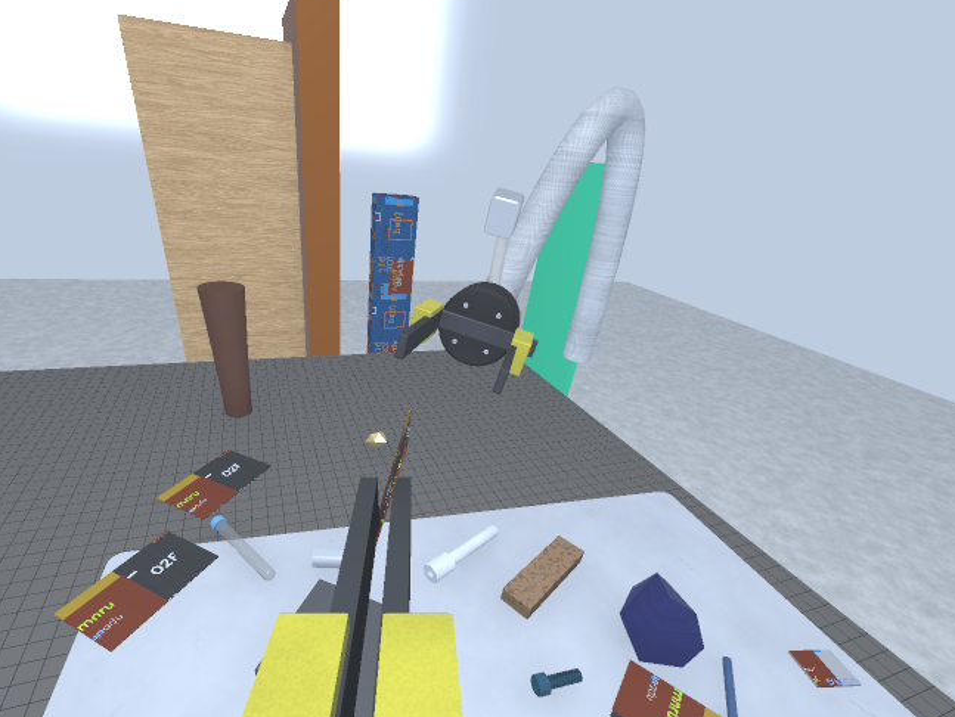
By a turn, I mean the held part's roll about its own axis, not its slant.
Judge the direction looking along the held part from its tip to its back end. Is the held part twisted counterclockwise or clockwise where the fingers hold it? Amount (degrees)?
counterclockwise, 18°
